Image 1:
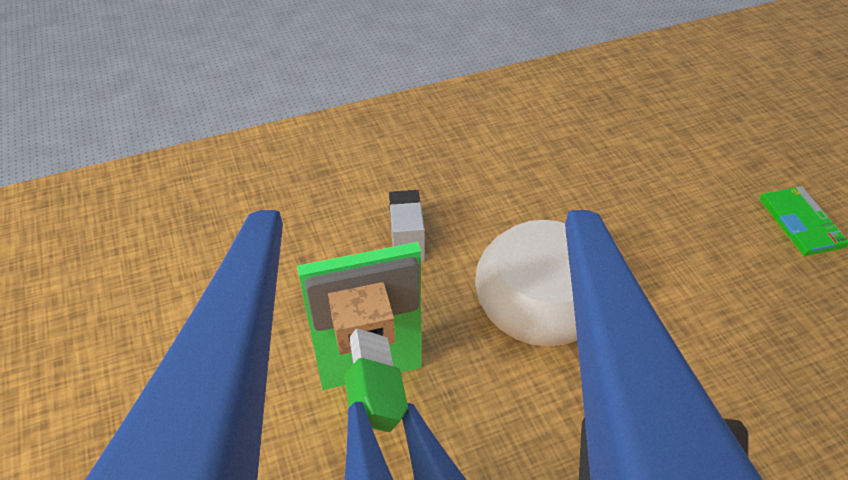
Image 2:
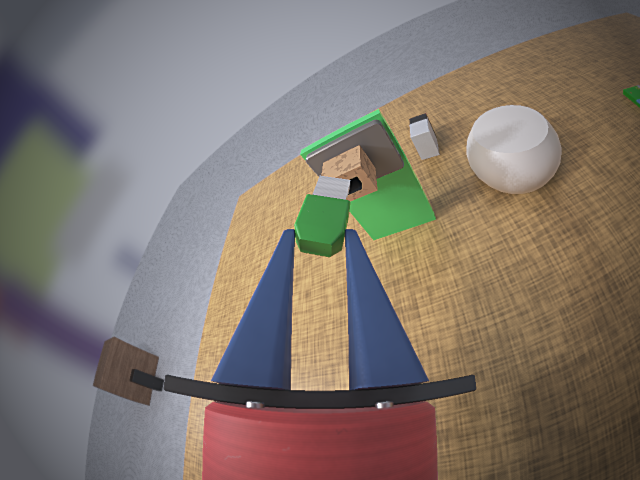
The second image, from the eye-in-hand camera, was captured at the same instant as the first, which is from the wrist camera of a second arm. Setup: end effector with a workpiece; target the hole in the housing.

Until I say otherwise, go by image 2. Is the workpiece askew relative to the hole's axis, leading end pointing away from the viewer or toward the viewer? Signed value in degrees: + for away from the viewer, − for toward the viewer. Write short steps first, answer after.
If it were straight, the workpiece would be seen about 40° from end-on
It's seen about 37° from end-on
Its rear end leans 40 - 37 = 3° toward the viewer, so its leading end points away from the viewer
Final answer: +3
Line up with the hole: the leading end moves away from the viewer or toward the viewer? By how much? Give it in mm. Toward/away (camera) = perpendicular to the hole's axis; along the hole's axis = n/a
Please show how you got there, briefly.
Image 2: leading end at (334, 184), hole at (349, 187)
Image 1: leading end at (366, 339), hole at (366, 336)
Let g be the gap along the axis, d the offset away from image 2's camera, and s the offset to the right in image 2
s ≈ -7.8 mm
In image 2 it looks -1.1 mm out along the axis: 0.65 g + 0.76 d + 0.03 s = -1.1
In image 1 it looks -0.2 mm across the axis (right is positive): -0.63 d + 0.78 s = -0.2
Solving: g = 9.6 mm, d = -9.3 mm
Final answer: 9.3 mm away
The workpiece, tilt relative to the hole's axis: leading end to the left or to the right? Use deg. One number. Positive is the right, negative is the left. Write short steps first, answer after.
Leading end at (334, 184)
30 mm back along its center line: (322, 225)
If it were straight, that would be at (330, 229)
The difference has a component of 8.5 px to the left
At about 2.29 px/mm, that's 8.5 / 2.29 = 3.7 mm
Its rear end leans asin(3.7 / 30) = 7° that way, so its leading end points to the right
Final answer: +7
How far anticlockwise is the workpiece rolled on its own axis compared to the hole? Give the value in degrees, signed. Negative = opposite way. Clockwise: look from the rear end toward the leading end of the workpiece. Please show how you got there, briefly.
Across its leading end, its midline runs from (319, 182) to (349, 187)
Matched to the hole, that would run from (322, 189) to (347, 179)
So it's rolled about 36° clockwise
Final answer: -36
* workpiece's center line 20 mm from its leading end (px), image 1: (373, 375)
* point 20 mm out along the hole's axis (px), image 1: (375, 374)
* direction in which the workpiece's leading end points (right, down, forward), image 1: [-0.19, -0.64, 0.74]
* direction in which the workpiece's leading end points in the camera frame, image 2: [0.22, -0.73, 0.65]
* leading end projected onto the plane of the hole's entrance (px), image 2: (335, 173)
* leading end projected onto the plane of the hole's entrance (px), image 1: (362, 321)
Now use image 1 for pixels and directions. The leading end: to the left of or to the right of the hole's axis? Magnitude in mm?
0.2 mm left
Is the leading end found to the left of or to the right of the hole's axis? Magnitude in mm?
0.2 mm left
